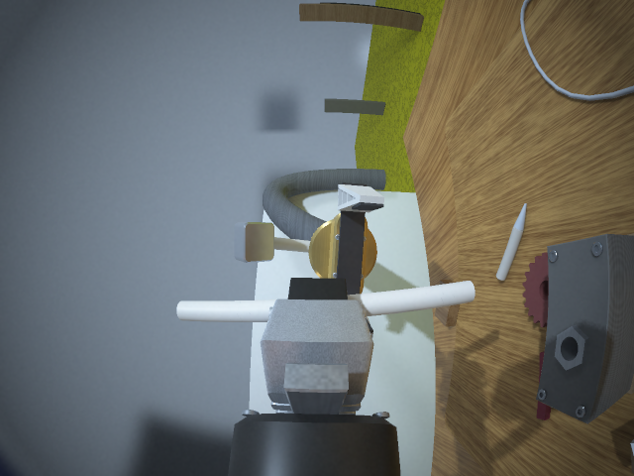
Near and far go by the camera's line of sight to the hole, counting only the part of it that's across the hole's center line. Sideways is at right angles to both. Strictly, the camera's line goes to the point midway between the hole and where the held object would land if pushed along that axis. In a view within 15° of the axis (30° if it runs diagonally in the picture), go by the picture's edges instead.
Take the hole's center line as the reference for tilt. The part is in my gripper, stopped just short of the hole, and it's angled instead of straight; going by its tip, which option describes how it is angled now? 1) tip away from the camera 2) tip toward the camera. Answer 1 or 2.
2
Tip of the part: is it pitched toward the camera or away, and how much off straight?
Toward, 6°
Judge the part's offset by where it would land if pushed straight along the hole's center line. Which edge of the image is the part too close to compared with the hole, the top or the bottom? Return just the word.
top
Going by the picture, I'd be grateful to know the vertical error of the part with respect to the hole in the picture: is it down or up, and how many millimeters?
Up, 35.4 mm
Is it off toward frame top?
Yes
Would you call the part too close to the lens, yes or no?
No
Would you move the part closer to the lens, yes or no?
Yes
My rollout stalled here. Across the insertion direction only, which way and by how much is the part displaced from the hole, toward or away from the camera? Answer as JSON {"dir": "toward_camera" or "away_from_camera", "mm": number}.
{"dir": "away_from_camera", "mm": 21.7}
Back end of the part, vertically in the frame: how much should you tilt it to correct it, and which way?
4°, up
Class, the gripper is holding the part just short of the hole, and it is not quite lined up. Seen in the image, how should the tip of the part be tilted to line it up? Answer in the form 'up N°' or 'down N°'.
down 4°
